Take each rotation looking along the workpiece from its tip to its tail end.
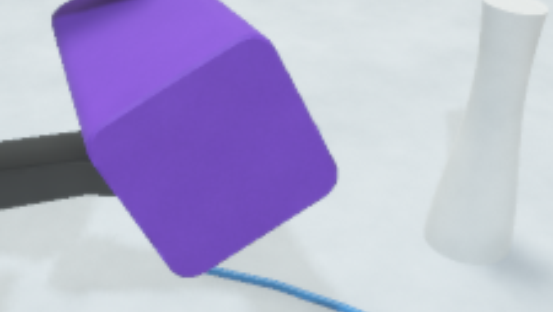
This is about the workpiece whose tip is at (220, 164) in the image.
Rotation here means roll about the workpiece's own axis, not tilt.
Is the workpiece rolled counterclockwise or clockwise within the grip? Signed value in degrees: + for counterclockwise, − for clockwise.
26.3
